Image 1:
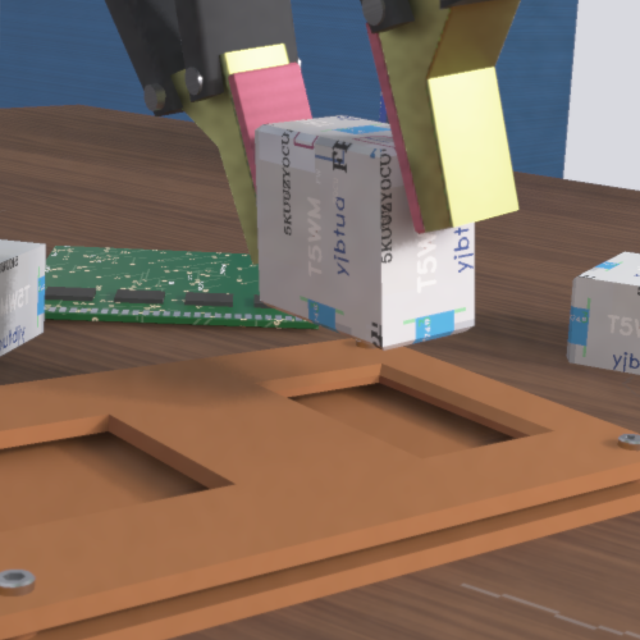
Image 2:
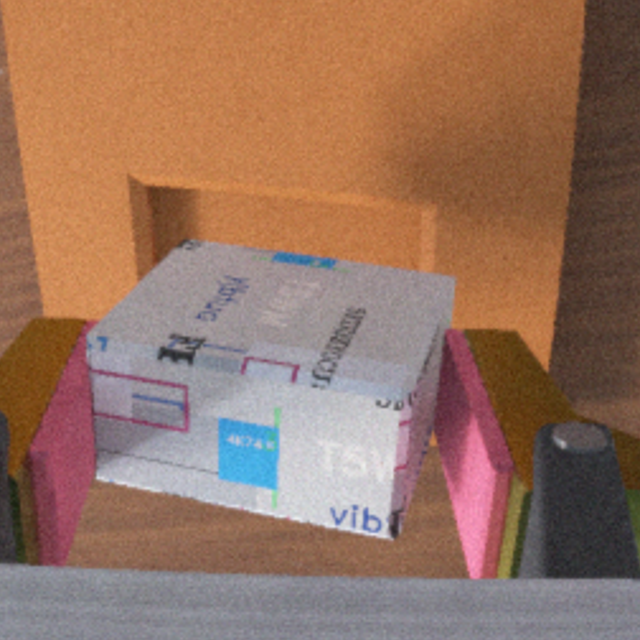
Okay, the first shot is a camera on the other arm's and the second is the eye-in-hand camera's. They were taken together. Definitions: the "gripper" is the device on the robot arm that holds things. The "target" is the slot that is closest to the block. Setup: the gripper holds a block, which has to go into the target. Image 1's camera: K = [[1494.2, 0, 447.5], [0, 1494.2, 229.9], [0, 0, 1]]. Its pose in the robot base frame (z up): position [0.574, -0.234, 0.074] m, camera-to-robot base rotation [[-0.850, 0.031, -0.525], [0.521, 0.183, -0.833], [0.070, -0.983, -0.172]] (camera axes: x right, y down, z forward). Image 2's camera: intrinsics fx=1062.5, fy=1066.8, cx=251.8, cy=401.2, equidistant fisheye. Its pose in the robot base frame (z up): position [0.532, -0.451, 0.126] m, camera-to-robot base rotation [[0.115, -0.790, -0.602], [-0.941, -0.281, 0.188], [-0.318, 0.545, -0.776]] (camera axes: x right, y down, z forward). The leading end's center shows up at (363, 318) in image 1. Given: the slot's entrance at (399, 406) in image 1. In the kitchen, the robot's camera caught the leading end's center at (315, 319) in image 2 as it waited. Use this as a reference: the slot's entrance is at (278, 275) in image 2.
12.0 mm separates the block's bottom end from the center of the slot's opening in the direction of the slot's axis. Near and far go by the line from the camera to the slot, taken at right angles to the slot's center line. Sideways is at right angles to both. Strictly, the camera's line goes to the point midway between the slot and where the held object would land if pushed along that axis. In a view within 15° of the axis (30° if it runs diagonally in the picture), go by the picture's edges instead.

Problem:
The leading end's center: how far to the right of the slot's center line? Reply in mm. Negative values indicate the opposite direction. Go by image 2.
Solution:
6.9
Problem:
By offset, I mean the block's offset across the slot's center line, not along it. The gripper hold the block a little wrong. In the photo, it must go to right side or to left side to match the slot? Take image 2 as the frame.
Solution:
Left side
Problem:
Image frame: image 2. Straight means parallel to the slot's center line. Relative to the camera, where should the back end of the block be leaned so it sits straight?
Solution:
Away from the camera
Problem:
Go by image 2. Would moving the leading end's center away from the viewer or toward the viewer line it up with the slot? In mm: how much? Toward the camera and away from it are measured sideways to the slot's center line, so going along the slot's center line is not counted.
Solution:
5.2 mm away
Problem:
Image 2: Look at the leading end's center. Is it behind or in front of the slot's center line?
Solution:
in front
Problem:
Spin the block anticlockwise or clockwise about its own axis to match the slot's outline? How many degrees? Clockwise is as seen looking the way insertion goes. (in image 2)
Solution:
1.7° anticlockwise
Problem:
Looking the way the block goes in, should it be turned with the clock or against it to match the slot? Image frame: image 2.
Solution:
Against it
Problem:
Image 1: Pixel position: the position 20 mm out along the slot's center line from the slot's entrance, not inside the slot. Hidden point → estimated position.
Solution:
(408, 278)
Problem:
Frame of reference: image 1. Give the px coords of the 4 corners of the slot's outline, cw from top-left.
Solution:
(271, 384), (379, 367), (535, 429), (423, 452)
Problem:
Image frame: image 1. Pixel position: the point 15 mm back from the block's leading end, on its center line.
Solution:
(362, 223)
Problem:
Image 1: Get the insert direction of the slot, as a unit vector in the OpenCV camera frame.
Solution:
[-0.07, 0.98, 0.17]
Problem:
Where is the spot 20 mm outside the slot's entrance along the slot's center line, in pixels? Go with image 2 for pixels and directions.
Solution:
(227, 352)
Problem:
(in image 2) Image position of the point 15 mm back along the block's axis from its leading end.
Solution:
(280, 376)
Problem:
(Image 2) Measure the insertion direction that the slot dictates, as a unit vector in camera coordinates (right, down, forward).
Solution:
[0.32, -0.54, 0.78]
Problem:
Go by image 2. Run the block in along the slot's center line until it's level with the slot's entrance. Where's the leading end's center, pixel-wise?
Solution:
(340, 274)
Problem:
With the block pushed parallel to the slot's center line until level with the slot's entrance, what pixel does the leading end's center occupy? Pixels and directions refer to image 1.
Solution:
(358, 392)
